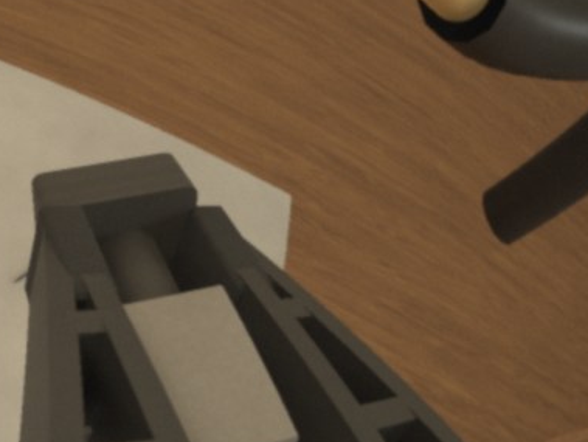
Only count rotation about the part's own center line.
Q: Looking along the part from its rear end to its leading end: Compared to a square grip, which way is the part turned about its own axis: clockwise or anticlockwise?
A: anticlockwise

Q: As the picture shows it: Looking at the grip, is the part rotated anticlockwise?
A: yes
